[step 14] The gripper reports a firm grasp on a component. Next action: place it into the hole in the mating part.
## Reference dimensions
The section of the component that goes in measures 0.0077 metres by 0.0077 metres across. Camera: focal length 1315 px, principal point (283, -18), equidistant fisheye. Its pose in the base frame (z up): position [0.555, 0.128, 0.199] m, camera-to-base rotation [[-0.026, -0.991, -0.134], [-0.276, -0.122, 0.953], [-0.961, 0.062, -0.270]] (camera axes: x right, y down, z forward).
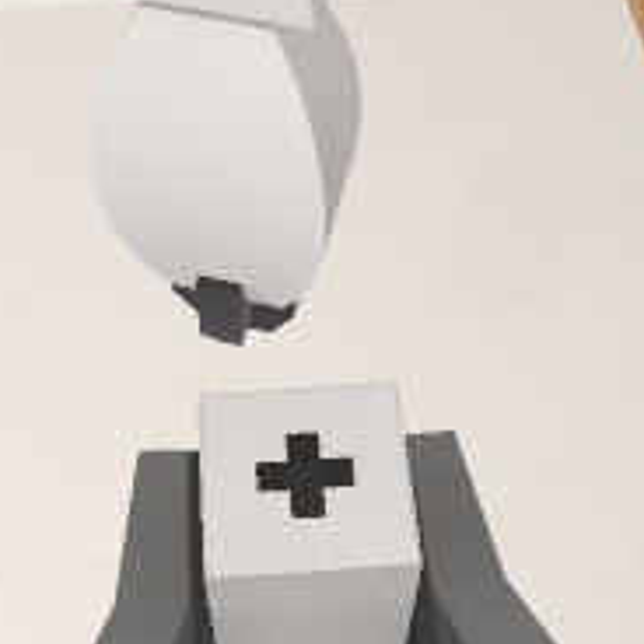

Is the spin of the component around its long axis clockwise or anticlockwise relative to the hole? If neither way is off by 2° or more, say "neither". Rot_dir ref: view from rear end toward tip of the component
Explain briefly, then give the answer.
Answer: Across its tip, its midline runs from (207, 308) to (273, 323)
Matched to the hole, that would run from (205, 318) to (275, 314)
So it's rolled about 19° clockwise
=> Clockwise
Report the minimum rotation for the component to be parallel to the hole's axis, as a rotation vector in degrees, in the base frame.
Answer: [0, 0, 0]
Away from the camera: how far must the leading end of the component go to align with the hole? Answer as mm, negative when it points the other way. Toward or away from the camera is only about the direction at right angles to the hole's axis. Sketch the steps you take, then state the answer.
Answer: Tip at (240, 316), hole at (305, 474)
Gap along the axis ≈ 27.5 mm
Pushed straight in, it lands at (253, 503)
Its miss has a component of 27.5 px nearer to the camera
Scale that way ≈ 10.87 px/mm
Offset = 27.5 / 10.87 = 2.5 mm
=> 2.5
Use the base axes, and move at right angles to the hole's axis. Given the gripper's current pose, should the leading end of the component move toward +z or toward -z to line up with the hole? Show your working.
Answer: Move to the right ≈ 4.3 mm, along [0.00, -0.26, -0.97]
Move further from the camera ≈ 2.5 mm, along [0.56, 0.80, -0.22]
z: 4.3 × -0.97 + 2.5 × -0.22 = -4.7 mm
=> -z
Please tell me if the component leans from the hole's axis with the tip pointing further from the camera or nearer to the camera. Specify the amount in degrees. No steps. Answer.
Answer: 0°
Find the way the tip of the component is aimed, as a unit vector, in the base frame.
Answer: [-0.83, 0.54, -0.15]
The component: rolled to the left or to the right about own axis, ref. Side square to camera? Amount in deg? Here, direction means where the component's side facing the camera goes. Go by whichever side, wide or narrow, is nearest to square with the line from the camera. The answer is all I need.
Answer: 19° left
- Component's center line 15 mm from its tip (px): (230, 165)
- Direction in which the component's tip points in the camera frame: [0.01, 0.74, 0.67]
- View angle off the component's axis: 33°
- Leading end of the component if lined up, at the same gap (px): (306, 282)
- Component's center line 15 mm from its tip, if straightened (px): (230, 163)
